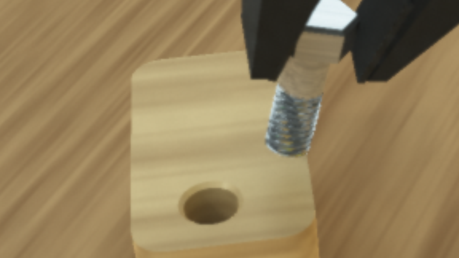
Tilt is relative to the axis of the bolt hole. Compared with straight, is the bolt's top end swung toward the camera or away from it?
The top end is swung away from the camera.
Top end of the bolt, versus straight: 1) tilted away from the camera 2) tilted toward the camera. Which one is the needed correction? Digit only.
2
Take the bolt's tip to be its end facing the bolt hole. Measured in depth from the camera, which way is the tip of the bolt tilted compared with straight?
Toward the camera
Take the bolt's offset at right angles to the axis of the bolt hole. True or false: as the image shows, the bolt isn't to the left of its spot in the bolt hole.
True
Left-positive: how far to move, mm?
14 mm
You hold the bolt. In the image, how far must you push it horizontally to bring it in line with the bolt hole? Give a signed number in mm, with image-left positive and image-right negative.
+14 mm
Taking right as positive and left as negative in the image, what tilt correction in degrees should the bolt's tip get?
15.5°
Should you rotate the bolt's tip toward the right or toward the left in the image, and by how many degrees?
Toward the right, 15.5°
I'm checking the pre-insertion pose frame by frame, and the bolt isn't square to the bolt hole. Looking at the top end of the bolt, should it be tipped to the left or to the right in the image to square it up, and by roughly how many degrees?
To the left, about 15.5°
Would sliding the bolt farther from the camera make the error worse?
Yes
